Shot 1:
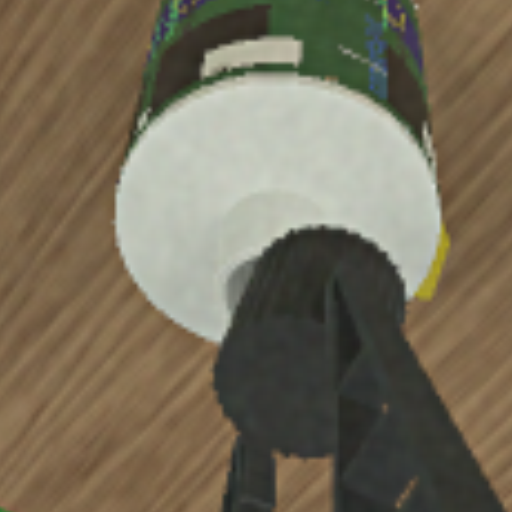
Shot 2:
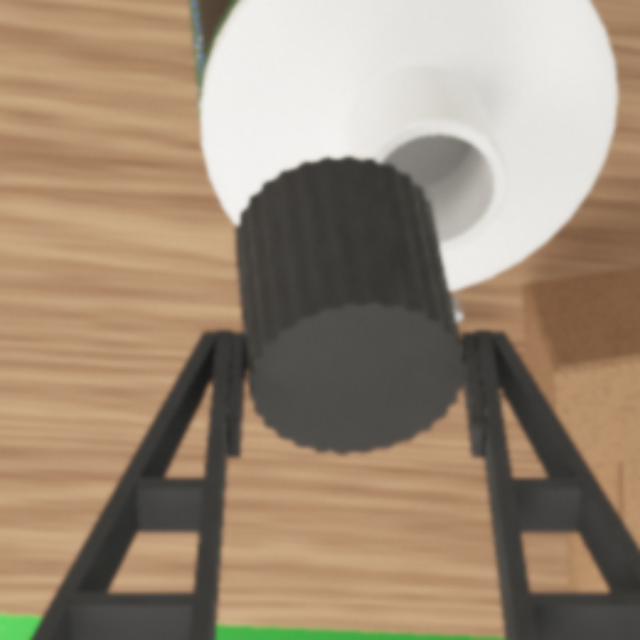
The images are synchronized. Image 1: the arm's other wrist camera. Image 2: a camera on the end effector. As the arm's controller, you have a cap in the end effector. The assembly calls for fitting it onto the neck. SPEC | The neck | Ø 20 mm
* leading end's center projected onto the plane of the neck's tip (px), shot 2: [322, 174]
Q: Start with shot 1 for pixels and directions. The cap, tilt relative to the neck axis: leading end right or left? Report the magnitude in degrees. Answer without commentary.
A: right, 10.3°
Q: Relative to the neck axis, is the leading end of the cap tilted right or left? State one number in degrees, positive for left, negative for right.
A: -10.3
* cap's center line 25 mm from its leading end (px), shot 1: [296, 389]
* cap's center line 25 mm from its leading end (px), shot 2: [358, 381]
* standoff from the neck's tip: 15.0 mm
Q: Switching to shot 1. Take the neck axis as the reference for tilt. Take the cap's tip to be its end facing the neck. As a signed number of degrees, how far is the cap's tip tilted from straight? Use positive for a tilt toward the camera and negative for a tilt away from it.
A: -4.8°
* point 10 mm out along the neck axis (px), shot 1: [270, 332]
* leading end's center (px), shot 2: [334, 233]
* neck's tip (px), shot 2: [433, 190]
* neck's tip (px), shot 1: [273, 295]
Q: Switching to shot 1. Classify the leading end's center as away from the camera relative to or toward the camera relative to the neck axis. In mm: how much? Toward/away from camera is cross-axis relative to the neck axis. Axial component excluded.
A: toward, 11.8 mm
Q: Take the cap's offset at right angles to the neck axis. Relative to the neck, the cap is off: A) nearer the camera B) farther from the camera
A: A
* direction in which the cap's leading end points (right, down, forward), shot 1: [0.21, -0.56, 0.80]
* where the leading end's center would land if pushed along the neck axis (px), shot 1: [329, 238]
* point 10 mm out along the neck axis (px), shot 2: [445, 228]
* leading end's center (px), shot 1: [328, 294]
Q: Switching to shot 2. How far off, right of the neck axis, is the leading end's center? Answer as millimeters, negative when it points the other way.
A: -13.3
